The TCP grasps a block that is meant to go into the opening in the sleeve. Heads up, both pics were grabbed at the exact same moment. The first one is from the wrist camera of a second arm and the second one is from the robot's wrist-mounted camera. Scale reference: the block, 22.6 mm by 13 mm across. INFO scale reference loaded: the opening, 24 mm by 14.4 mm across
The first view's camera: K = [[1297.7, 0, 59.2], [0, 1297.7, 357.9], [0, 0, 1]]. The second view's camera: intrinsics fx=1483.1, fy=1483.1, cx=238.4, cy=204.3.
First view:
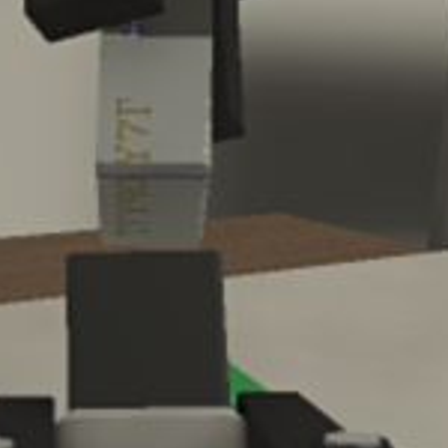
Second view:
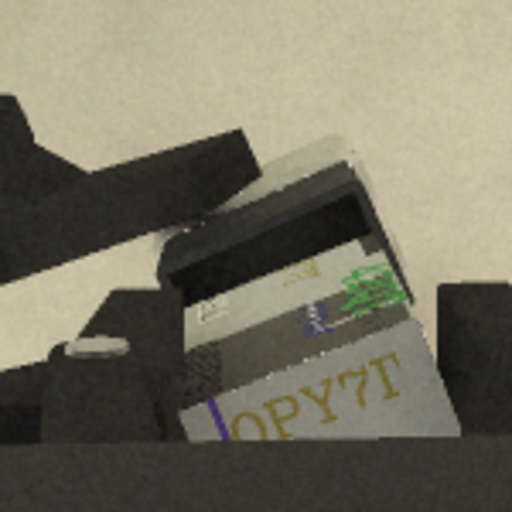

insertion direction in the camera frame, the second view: [0.00, -0.15, 0.99]
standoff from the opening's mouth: 11.9 mm

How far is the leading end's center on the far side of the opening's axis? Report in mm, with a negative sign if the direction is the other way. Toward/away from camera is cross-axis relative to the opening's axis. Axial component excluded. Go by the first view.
0.4
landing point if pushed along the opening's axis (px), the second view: (294, 301)
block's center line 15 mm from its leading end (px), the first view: (154, 99)
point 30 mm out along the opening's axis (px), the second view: (295, 349)
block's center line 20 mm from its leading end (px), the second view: (312, 381)
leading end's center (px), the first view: (151, 207)
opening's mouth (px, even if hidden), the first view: (139, 297)
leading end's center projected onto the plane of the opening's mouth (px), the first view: (155, 298)
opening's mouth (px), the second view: (285, 288)
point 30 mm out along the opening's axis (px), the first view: (131, 77)

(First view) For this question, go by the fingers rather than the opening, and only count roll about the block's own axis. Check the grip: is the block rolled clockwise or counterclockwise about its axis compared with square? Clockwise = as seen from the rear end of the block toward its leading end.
counterclockwise
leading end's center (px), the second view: (299, 324)
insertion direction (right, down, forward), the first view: [0.01, 0.94, -0.33]

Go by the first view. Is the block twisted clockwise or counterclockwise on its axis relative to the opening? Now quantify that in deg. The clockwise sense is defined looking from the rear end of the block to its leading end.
2.0° clockwise

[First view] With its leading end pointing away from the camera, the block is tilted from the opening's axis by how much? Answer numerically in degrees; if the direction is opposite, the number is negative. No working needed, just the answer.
0.0
